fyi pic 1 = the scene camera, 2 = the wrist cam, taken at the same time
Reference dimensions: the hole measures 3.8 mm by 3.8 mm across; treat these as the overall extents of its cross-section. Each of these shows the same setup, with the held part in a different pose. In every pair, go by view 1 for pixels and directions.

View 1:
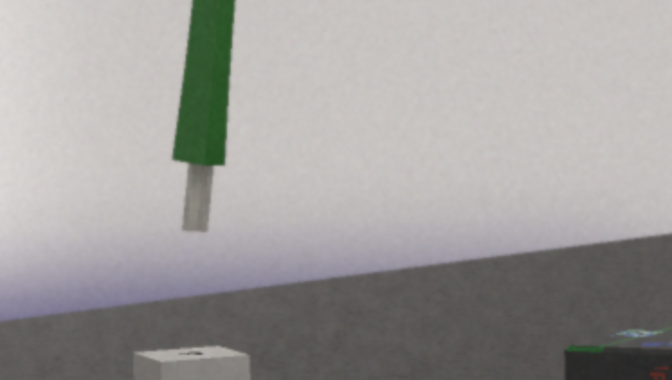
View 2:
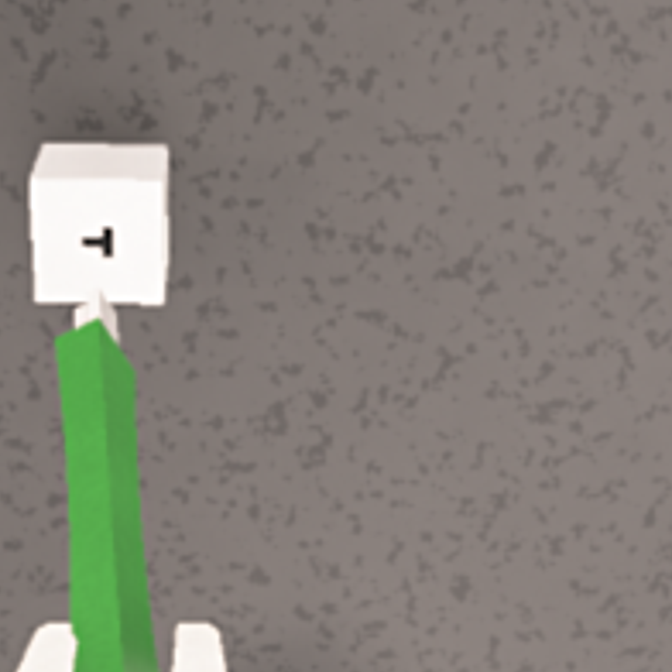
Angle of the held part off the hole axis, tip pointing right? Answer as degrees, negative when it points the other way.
-7
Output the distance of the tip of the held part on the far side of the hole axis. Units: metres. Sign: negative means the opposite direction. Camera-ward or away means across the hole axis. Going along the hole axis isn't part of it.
0.0004
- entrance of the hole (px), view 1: [190, 353]
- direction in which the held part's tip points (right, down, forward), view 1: [-0.10, 0.99, 0.12]

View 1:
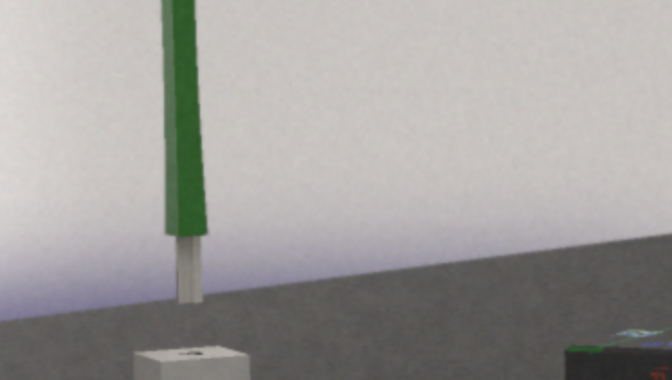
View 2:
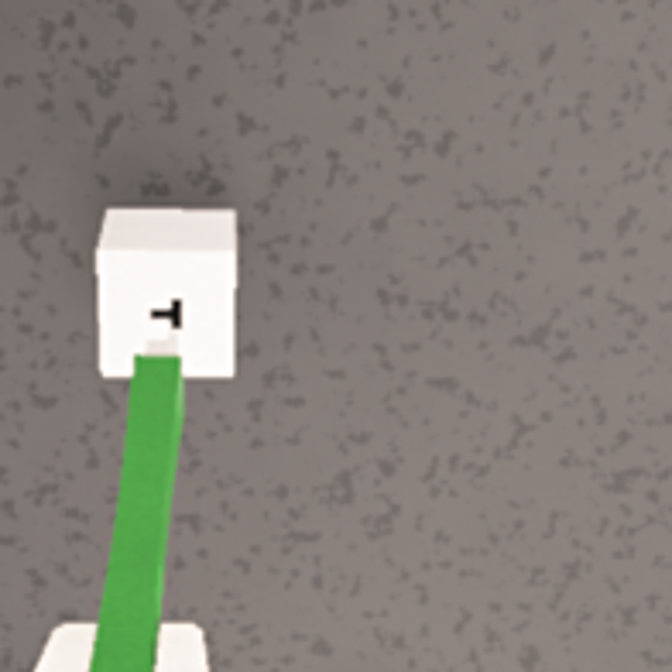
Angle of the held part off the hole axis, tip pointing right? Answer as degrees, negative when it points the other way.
0
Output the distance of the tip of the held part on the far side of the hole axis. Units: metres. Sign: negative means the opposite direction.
0.0000
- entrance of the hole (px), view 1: [190, 353]
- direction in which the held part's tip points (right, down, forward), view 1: [0.03, 1.00, 0.08]

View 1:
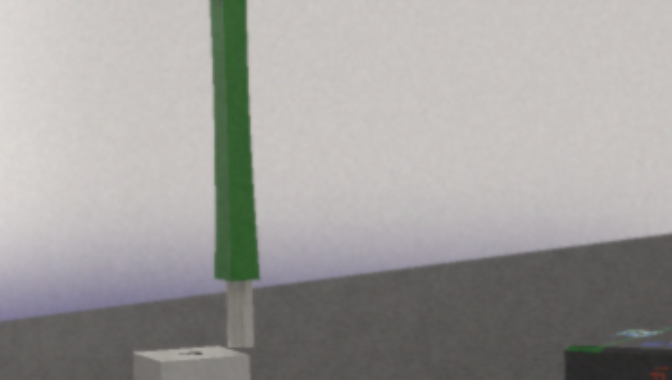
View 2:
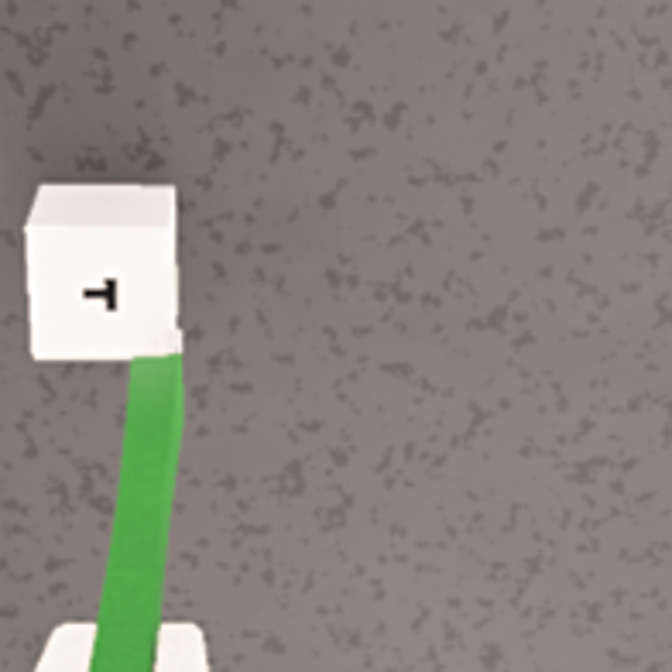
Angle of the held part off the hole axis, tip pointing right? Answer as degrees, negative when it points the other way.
0
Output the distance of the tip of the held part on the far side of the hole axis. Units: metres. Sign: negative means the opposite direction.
-0.0026
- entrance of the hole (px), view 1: [190, 353]
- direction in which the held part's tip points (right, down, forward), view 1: [0.03, 1.00, 0.08]

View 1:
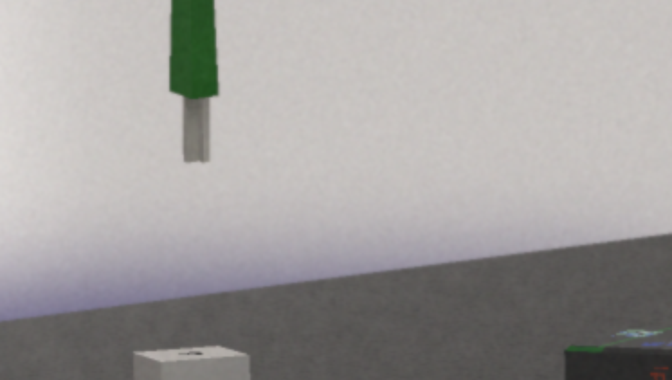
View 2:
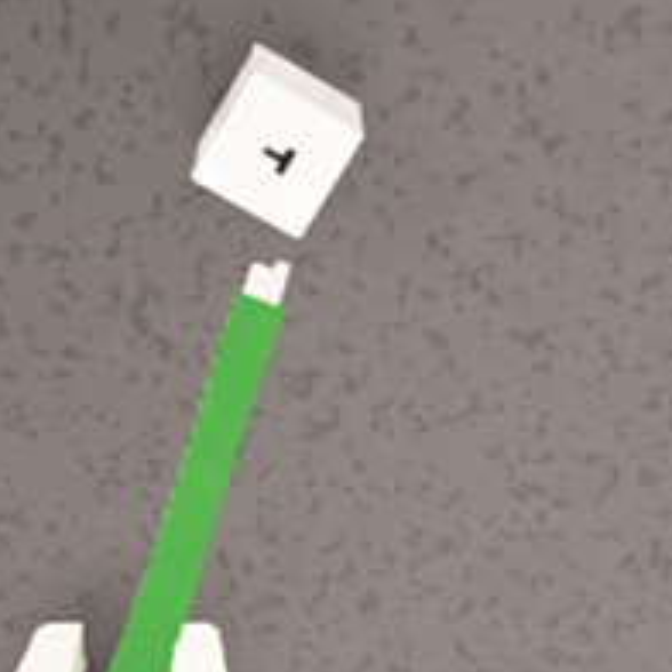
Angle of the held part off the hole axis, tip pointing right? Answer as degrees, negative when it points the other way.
-1
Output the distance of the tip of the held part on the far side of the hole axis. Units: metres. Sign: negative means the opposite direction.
-0.0023
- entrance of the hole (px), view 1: [190, 353]
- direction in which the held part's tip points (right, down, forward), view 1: [-0.01, 0.96, 0.29]

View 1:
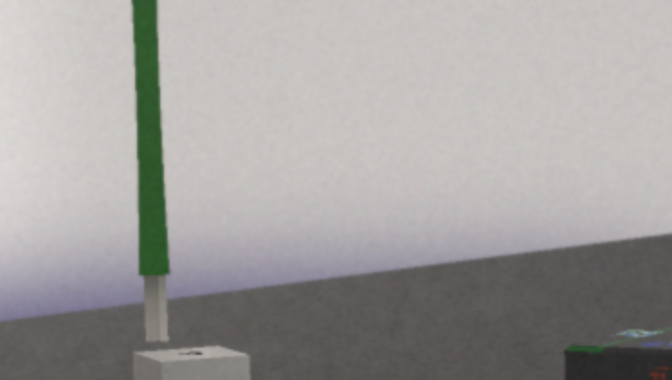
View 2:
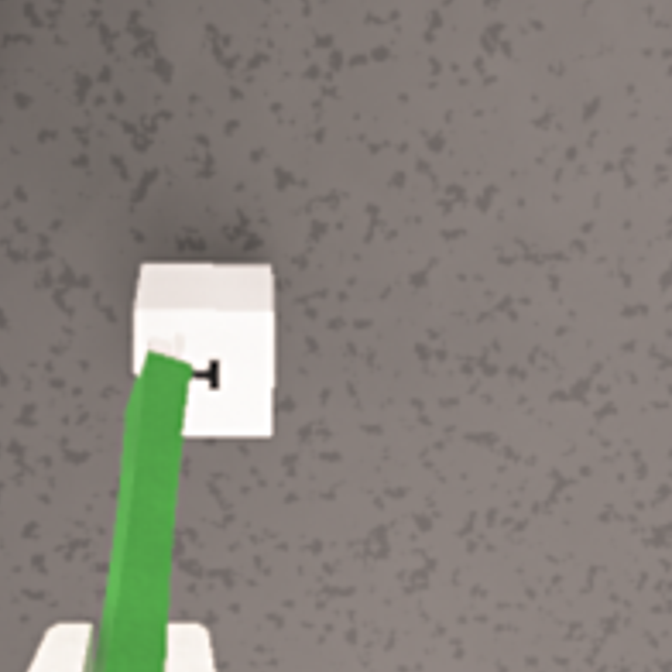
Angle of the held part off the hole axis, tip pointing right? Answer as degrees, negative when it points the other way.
0
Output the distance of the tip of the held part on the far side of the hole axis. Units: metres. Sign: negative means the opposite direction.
0.0028
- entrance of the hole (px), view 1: [190, 353]
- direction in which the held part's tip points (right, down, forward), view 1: [0.03, 1.00, 0.08]

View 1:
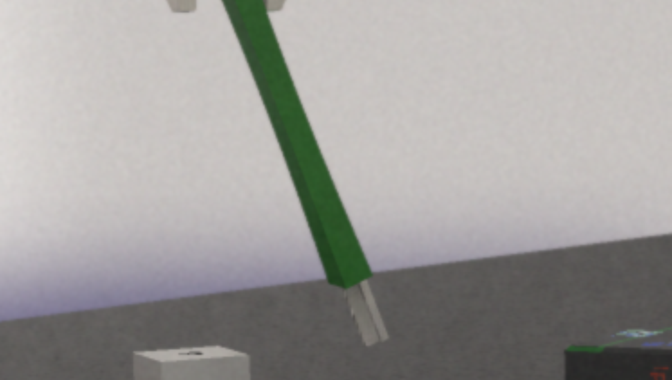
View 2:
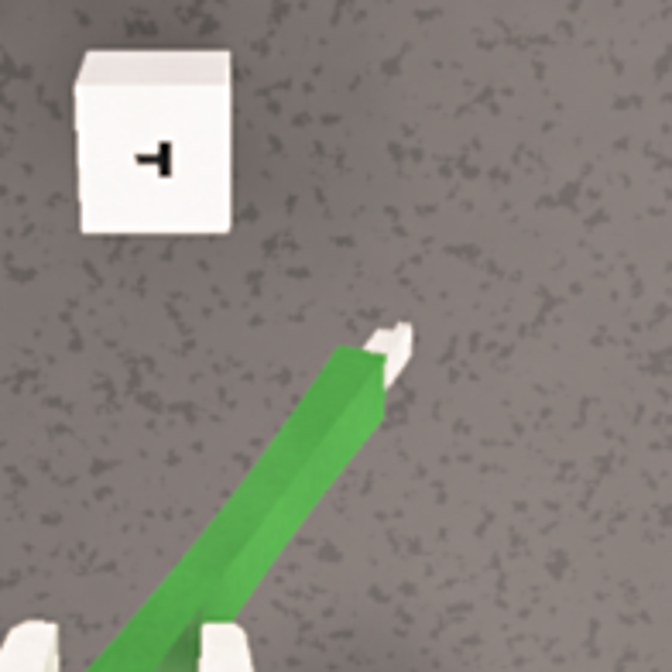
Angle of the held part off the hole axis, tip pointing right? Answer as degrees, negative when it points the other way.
19
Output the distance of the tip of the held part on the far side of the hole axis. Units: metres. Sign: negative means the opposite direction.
-0.0079
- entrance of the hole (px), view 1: [190, 353]
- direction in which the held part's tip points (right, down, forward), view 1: [0.35, 0.90, 0.27]
